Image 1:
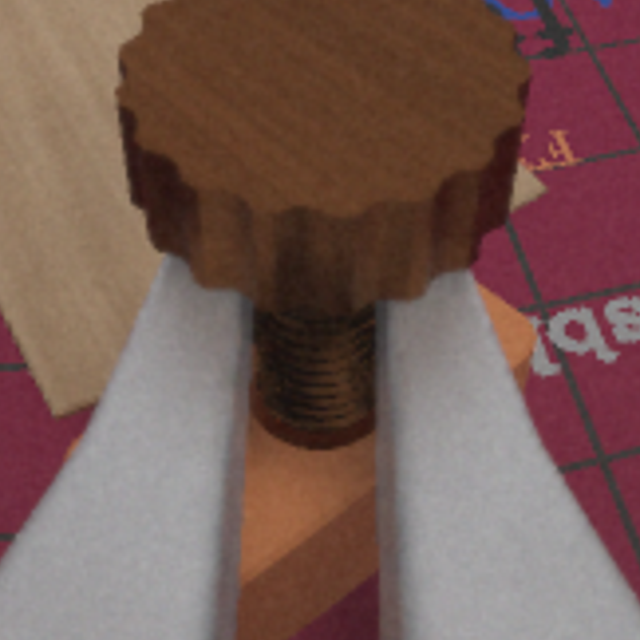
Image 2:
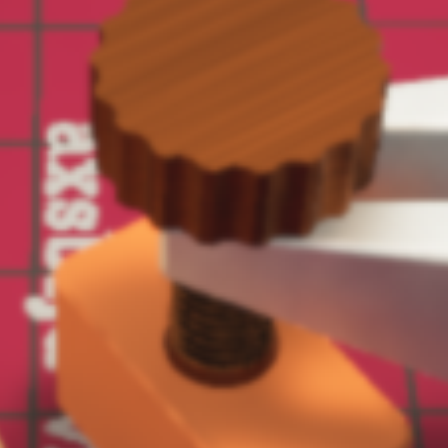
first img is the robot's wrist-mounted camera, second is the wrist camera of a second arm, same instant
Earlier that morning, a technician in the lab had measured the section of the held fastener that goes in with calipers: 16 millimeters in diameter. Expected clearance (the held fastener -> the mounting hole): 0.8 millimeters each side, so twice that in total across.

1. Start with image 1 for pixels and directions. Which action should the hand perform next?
It's lined up and straight, so slide it straight in.
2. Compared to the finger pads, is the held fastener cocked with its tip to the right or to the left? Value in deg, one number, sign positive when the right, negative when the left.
0
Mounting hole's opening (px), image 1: (320, 392)
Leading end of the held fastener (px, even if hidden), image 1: (320, 383)
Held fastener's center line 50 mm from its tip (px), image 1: (322, 95)
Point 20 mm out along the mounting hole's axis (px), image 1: (322, 298)
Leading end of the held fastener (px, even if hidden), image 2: (220, 335)
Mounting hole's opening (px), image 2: (221, 342)
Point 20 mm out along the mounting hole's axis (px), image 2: (228, 252)
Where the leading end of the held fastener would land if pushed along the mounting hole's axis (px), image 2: (219, 342)
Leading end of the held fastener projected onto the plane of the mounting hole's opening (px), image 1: (320, 390)
